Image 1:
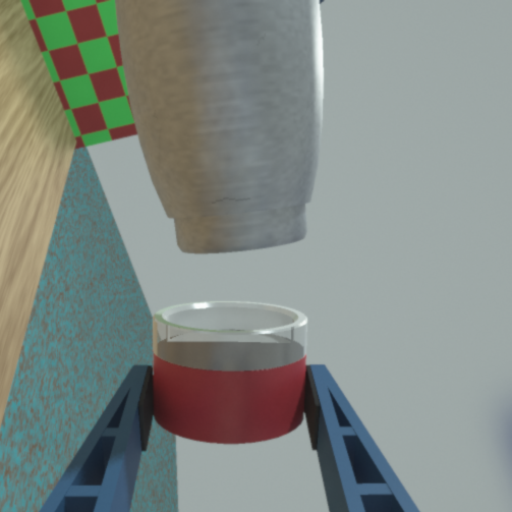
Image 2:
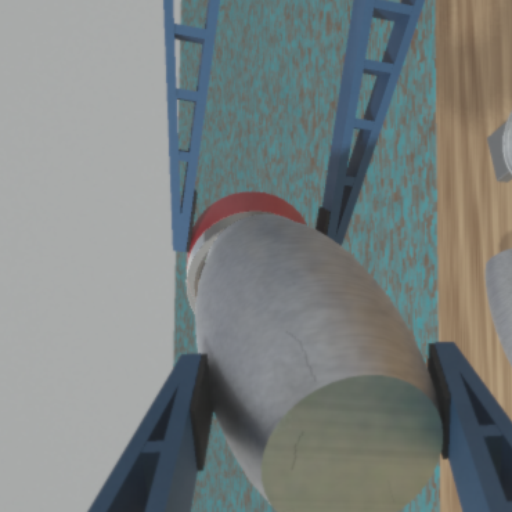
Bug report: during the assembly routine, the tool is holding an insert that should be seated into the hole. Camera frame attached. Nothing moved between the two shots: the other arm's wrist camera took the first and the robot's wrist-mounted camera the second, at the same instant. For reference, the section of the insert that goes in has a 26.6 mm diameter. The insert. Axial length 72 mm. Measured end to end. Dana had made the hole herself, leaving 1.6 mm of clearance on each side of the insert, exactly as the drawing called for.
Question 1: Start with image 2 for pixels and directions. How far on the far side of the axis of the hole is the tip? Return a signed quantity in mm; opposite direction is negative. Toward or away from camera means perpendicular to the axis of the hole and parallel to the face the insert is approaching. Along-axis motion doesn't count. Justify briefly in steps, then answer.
Image 2: tip at (260, 265), hole at (255, 285)
Image 1: tip at (242, 243), hole at (230, 314)
Let g be the gap along the axis, d the offset away from image 2's camera, and s the offset to the right in image 2
s ≈ 2.0 mm
In image 2 it looks -4.6 mm out along the axis: 0.44 g + 0.9 d - 0.01 s = -4.6
In image 1 it looks 14.6 mm out along the axis: 0.98 g + 0.19 d - 0.06 s = 14.6
Solving: g = 17.7 mm, d = -13.7 mm
Final answer: -13.7
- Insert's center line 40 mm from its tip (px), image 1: (220, 35)
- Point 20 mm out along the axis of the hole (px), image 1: (231, 228)
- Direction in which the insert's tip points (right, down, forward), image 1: [0.11, 0.97, 0.20]
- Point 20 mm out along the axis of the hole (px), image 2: (260, 322)
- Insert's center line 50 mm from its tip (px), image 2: (316, 378)
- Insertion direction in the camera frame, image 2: [-0.14, -0.39, 0.91]
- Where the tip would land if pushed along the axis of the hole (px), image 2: (256, 236)
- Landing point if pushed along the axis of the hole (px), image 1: (241, 328)

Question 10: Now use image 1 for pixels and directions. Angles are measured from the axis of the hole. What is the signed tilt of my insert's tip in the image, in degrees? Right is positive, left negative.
7°

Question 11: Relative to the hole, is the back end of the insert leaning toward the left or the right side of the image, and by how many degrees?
Toward the left side, 7 degrees
